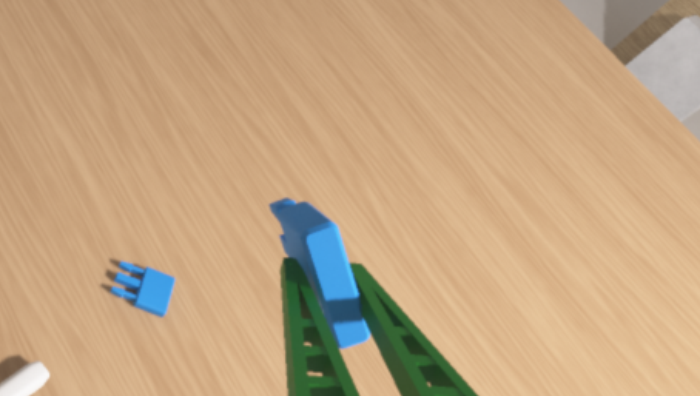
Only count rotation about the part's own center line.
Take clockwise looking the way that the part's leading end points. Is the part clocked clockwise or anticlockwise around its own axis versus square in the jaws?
Anticlockwise
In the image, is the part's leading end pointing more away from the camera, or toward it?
Away
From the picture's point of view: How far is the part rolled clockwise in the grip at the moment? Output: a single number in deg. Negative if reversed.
-26.4
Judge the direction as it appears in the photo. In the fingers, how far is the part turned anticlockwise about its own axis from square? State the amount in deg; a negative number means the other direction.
26.4
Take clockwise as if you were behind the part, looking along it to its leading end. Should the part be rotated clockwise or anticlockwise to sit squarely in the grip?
Clockwise
